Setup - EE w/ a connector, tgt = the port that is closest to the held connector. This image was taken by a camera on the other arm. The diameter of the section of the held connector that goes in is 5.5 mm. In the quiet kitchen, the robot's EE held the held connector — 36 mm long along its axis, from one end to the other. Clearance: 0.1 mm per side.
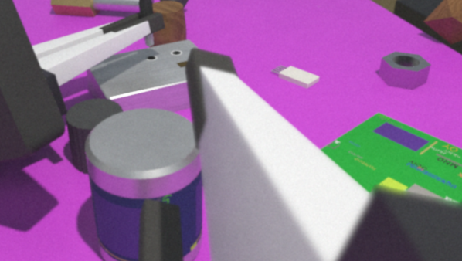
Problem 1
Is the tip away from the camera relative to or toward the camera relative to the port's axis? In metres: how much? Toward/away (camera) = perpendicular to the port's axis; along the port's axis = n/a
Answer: 0.0005 m toward
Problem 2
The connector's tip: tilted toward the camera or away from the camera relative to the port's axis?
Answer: toward
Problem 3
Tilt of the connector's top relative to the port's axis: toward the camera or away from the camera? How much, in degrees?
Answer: 6° away
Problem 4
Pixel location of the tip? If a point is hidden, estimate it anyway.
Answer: [149, 45]
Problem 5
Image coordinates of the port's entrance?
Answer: [151, 58]
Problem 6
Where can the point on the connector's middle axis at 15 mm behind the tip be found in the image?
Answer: [147, 23]
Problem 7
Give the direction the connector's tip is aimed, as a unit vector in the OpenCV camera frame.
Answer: [0.09, 0.90, 0.42]
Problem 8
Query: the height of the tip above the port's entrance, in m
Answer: 0.0097
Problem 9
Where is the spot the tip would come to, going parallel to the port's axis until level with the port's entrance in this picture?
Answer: [150, 58]
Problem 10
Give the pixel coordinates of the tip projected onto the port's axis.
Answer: [150, 44]
